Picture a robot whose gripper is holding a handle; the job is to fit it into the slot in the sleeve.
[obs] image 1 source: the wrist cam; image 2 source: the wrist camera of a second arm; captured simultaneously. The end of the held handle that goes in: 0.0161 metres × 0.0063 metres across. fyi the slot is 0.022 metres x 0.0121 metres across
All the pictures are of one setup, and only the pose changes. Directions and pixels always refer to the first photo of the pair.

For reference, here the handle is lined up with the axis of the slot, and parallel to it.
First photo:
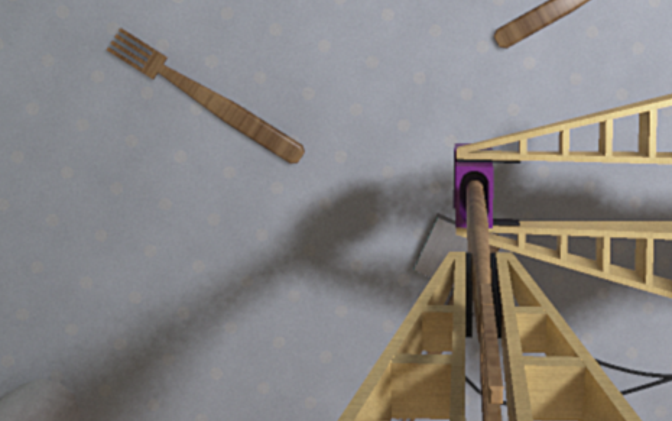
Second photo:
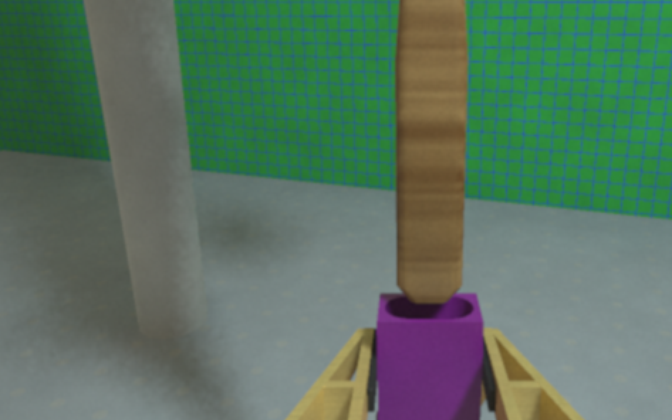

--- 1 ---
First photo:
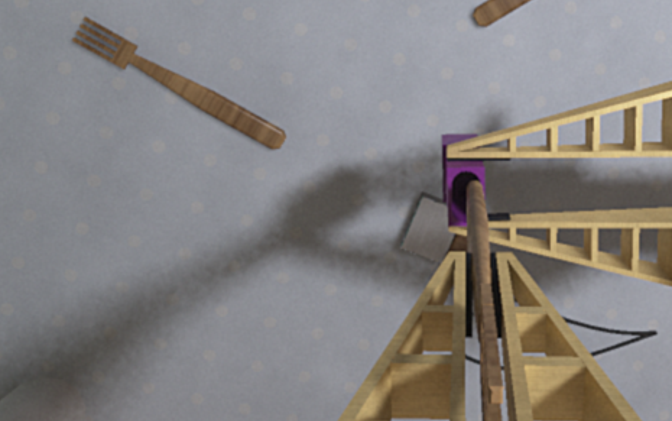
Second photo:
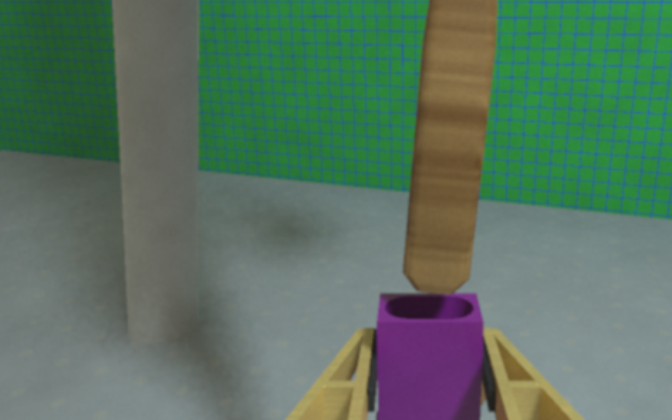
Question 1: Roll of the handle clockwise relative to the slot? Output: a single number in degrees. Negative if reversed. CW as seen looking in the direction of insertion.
2
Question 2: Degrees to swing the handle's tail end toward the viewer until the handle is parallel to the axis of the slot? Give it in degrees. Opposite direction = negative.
-5
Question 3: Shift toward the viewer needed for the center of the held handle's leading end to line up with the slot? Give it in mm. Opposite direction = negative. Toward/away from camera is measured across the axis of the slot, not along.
-0.6
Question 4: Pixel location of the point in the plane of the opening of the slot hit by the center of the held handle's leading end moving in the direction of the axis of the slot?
(473, 194)

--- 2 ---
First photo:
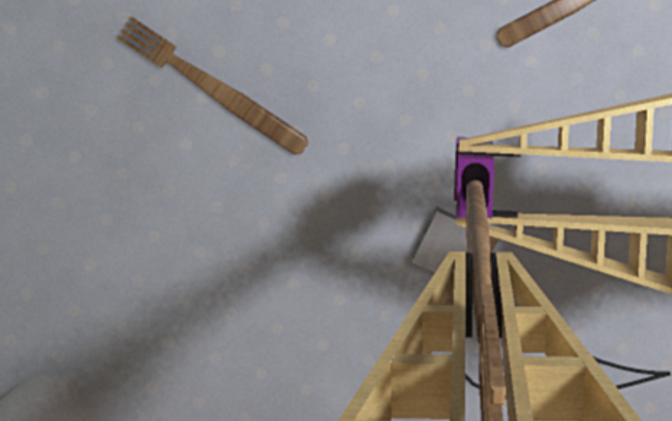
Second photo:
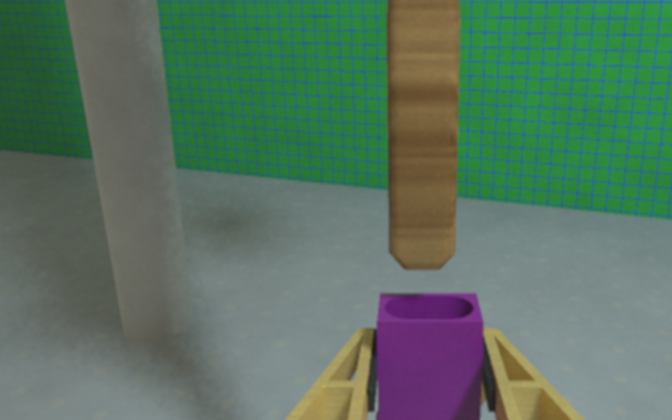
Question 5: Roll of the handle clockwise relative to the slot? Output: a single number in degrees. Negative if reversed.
0
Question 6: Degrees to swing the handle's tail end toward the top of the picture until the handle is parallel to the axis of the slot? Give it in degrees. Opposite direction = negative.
0
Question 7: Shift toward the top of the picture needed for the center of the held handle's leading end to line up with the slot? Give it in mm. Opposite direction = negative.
1.8
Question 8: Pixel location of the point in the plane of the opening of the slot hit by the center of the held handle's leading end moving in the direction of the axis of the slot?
(473, 192)
